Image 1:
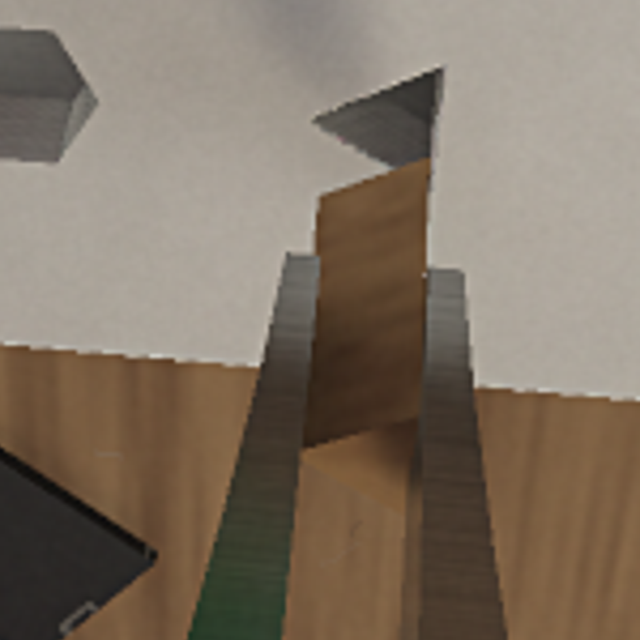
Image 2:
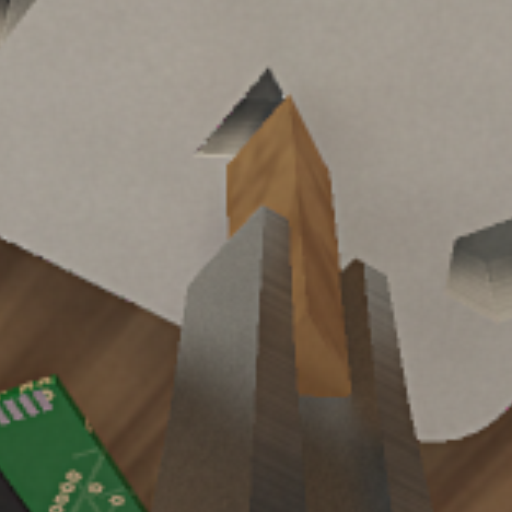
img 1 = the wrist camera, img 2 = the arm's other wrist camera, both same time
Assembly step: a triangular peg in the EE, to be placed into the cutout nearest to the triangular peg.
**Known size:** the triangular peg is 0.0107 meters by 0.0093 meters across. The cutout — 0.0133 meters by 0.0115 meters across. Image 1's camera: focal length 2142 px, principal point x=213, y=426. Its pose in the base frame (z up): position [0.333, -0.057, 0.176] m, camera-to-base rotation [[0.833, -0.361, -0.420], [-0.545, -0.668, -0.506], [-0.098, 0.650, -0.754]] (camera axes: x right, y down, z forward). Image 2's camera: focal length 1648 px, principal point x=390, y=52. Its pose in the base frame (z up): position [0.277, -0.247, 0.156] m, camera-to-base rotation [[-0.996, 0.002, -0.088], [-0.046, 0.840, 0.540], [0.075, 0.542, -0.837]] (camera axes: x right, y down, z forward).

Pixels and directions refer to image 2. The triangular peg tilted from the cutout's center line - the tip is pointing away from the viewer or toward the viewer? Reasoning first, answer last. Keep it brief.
If it were straight, the triangular peg would be seen about 36° from end-on
It's seen about 35° from end-on
Its tail end leans 36 - 35 = 1° toward the viewer, so its tip points away from the viewer
Answer: Away
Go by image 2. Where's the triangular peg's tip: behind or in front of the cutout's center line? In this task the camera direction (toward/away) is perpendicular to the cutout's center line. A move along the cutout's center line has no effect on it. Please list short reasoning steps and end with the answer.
Image 2: tip at x=282, y=144, cutout at x=261, y=129
Image 1: tip at x=388, y=202, cutout at x=394, y=127
Let g be the gap along the axis, d the offset away from image 2's camera, and s the offset to the right in image 2
s ≈ 2.1 mm
In image 2 it looks 1.6 mm out along the axis: 0.58 g + 0.81 d - 0.01 s = 1.6
In image 1 it looks 6.7 mm out along the axis: 0.54 g - 0.69 d + 0.48 s = 6.7
Solving: g = 6.8 mm, d = -2.9 mm
Answer: In front
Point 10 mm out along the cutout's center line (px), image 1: x=390, y=190
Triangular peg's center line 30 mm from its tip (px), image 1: x=373, y=432
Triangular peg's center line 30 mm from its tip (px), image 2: x=296, y=341
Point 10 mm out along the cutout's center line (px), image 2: x=262, y=186
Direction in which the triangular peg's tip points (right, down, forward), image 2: [-0.10, -0.52, 0.85]
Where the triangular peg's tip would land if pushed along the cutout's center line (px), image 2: x=280, y=106
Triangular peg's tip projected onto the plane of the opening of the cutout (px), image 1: x=390, y=160
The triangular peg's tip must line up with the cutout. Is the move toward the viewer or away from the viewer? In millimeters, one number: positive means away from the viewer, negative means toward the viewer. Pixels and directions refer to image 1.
-3.5
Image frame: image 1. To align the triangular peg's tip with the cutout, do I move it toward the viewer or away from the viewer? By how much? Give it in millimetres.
Toward, 3.5 mm
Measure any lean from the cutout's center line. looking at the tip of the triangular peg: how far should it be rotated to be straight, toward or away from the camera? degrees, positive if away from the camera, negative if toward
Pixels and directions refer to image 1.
+2°
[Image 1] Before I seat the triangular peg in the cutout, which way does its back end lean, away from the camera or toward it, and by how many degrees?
Away from the camera, by 2 degrees.
